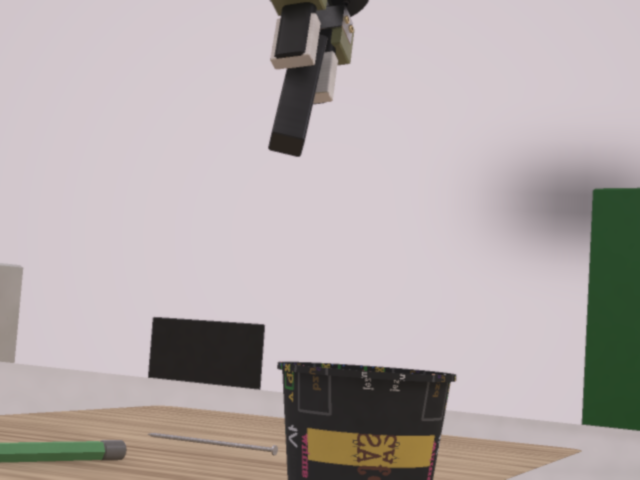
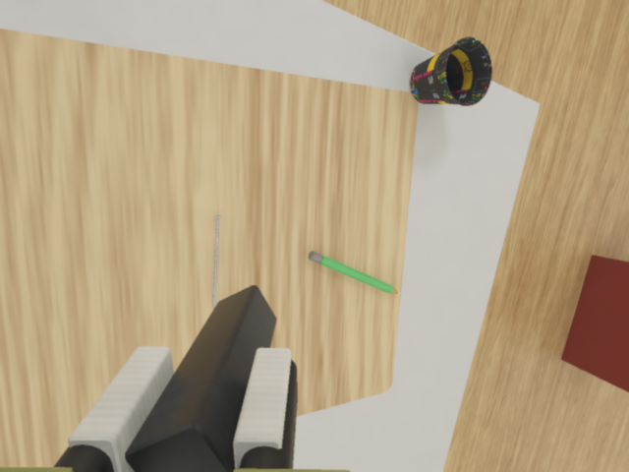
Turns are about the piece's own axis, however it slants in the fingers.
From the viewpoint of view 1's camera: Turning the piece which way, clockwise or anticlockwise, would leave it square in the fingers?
Anticlockwise
